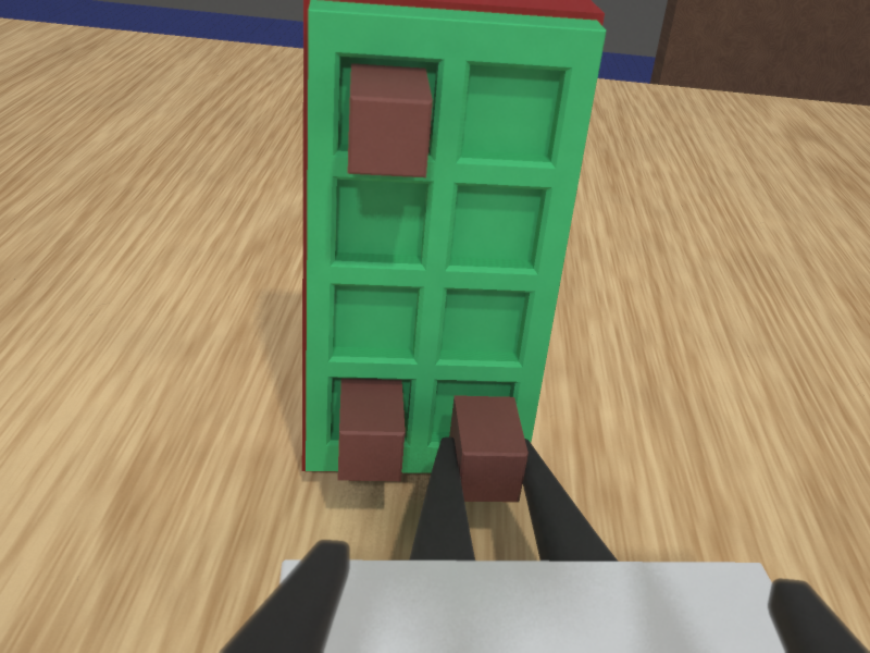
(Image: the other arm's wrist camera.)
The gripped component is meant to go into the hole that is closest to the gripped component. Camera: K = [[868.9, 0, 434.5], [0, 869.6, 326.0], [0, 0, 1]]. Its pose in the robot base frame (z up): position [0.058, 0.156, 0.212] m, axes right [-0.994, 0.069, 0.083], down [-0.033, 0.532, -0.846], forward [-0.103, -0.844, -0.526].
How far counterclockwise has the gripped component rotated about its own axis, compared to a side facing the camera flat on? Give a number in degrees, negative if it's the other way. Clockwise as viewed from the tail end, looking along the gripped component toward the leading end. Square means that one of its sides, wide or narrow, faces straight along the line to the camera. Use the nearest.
-15

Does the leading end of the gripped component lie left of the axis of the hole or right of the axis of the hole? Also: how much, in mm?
right, 3 mm

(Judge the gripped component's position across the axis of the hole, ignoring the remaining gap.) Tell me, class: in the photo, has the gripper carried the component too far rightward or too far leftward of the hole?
It has carried it too far rightward.

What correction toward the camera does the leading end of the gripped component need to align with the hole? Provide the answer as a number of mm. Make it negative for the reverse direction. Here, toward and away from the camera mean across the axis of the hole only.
+1

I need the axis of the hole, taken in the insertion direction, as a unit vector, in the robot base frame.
[0.00, -1.00, 0.00]

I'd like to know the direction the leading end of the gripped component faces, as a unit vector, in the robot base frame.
[0.00, -1.00, 0.00]

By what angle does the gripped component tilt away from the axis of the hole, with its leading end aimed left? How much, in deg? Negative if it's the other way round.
0

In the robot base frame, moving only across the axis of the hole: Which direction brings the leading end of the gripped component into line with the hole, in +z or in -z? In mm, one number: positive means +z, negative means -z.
0
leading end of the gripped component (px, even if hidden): (480,419)
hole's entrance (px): (472,415)
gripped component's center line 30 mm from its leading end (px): (490,471)
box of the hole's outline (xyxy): [431, 382, 515, 445]
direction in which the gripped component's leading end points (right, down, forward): [-0.07, -0.53, 0.84]
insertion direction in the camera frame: [-0.07, -0.53, 0.84]
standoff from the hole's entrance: 2 mm
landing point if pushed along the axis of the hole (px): (480,415)
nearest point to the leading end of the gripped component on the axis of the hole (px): (473,418)
